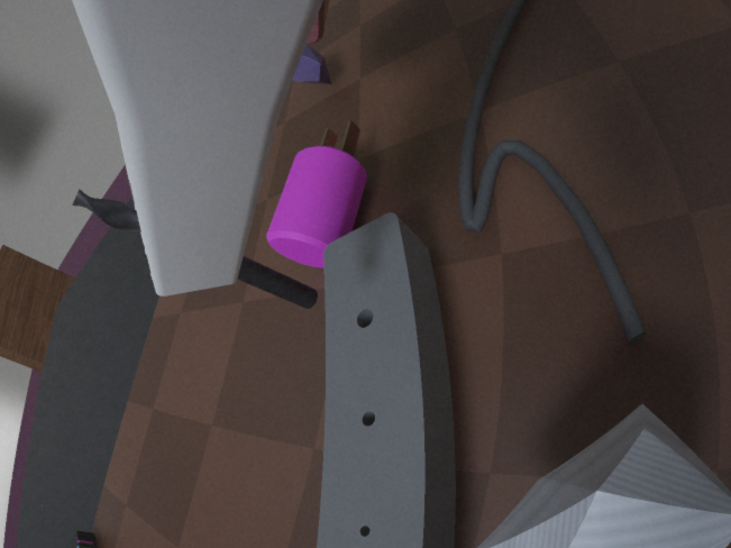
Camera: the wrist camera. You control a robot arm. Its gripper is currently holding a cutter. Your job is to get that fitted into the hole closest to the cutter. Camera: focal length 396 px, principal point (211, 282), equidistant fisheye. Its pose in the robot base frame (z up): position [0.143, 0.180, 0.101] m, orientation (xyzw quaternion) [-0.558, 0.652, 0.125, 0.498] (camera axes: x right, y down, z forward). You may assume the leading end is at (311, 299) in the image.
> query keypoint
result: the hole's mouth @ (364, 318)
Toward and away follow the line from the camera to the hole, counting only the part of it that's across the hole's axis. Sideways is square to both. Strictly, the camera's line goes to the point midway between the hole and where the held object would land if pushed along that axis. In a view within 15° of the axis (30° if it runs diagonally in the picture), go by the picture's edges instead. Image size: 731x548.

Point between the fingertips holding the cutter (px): (186, 259)
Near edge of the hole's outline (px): (371, 322)
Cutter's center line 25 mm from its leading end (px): (217, 257)
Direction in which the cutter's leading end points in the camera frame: [0.85, 0.35, 0.39]
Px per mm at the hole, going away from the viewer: 2.9
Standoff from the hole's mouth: 20.5 mm
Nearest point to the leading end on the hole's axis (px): (315, 287)
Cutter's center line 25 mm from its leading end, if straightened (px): (226, 250)
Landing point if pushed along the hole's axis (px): (361, 328)

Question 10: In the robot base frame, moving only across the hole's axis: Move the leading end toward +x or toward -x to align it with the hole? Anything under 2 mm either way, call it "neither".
+x

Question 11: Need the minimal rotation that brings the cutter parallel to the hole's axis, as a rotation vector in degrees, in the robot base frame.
[7, 0, 0]

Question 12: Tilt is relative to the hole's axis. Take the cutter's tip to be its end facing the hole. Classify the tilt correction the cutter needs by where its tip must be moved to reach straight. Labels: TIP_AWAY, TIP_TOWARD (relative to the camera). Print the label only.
TIP_AWAY

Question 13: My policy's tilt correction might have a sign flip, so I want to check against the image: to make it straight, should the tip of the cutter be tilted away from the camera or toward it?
The tip should be tilted away from the camera.

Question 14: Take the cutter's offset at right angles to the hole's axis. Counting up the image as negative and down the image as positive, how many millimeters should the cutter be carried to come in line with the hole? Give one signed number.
-2.7 mm

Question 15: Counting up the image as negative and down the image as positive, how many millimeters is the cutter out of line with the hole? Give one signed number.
+2.7 mm

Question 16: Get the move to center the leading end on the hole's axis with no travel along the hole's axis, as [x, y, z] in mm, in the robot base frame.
[2.5, -1.3, 0.0]
